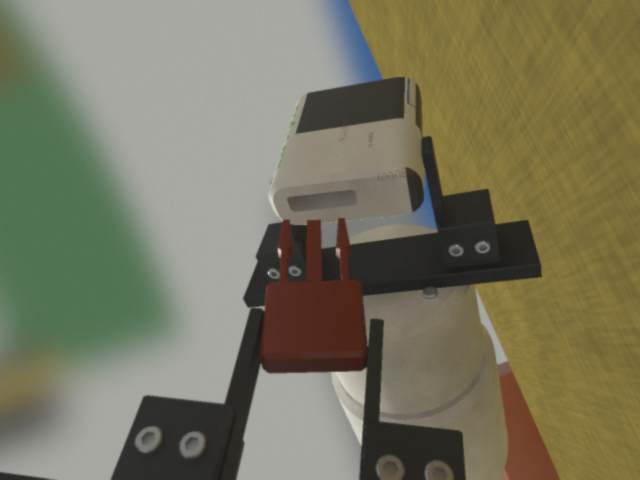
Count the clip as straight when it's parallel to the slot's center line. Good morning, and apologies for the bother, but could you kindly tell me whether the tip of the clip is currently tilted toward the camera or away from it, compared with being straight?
Away
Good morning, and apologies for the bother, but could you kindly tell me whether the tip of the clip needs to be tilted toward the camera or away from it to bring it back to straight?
Toward
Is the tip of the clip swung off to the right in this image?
No.
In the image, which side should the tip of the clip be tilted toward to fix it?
Right
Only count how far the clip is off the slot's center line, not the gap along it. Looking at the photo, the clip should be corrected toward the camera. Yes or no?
Yes
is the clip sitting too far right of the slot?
no
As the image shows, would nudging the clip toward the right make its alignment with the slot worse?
No
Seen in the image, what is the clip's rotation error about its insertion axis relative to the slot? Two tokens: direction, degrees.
clockwise 13
